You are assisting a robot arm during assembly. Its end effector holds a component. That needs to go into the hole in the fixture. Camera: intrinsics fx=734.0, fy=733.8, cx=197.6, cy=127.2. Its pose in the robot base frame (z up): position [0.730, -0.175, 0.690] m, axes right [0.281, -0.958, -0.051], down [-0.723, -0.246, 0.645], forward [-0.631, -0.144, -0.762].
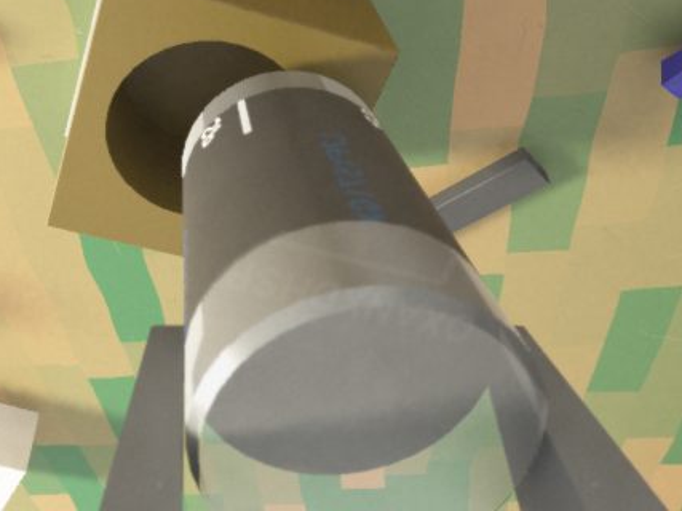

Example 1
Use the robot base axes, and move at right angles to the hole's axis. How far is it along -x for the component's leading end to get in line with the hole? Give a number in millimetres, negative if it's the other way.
0.0
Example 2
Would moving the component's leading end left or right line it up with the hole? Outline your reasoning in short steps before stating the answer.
Leading end at [282, 163], hole at [207, 135]
Gap along the axis ≈ 5.1 mm
Pushed straight in, it lands at [280, 153]
Its miss has a component of 70.5 px right
Scale that way ≈ 3.64 px/mm
Offset = 70.5 / 3.64 = 19.4 mm
Final answer: left
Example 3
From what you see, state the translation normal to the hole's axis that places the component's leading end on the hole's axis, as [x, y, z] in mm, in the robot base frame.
[0.0, 21.1, 0.0]
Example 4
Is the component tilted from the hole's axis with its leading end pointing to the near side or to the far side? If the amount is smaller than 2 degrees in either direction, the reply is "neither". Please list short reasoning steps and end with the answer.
If it were straight, the component would be seen about 34° from end-on
It's seen about 27° from end-on
Its tail end leans 34 - 27 = 7° to the near side, so its leading end points to the far side
Final answer: far side
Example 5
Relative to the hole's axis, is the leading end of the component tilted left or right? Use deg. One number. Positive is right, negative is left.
-2
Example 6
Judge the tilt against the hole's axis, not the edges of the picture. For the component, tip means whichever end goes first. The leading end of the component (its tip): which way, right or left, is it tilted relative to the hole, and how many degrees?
Left, 2°
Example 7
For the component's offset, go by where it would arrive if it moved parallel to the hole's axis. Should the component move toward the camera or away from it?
toward
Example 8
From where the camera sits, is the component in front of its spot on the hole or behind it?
behind
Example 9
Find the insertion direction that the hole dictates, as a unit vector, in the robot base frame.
[-0.18, 0.00, -0.98]
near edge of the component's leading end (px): [274, 76]
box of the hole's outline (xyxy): [105, 41, 310, 216]
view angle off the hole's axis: 31 degrees
